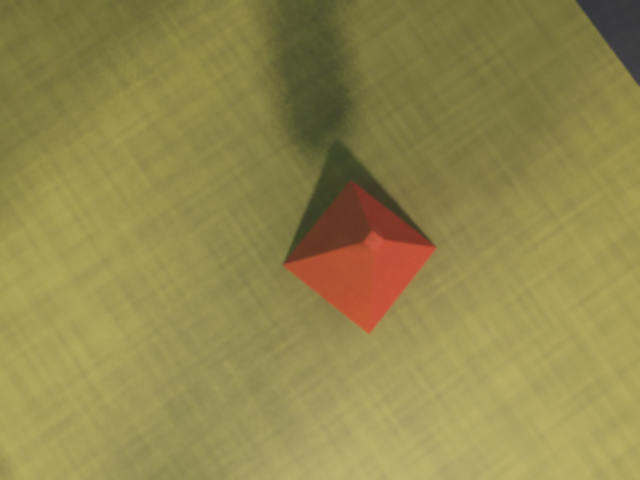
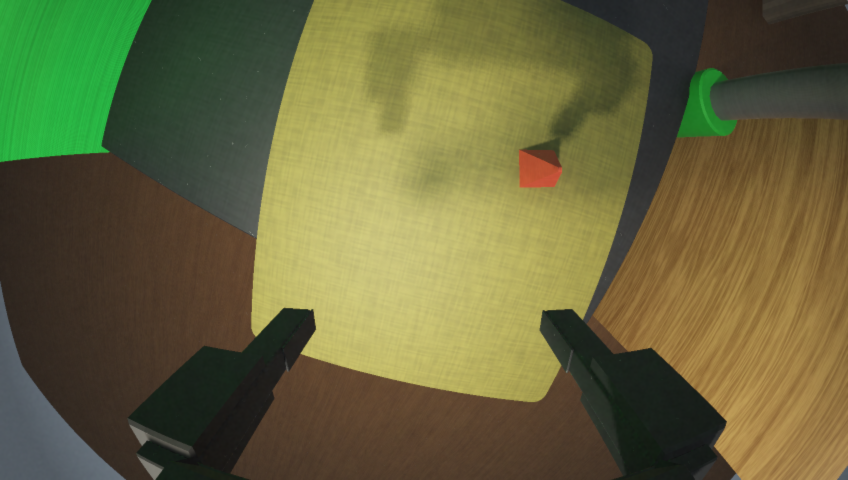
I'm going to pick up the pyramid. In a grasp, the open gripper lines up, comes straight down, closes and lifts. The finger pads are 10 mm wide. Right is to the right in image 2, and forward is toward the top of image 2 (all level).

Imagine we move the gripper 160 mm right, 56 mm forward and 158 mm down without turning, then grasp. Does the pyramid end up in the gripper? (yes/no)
no

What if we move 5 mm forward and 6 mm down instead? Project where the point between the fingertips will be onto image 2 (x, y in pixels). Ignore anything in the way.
[427, 306]

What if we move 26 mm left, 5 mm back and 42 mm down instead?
[379, 295]
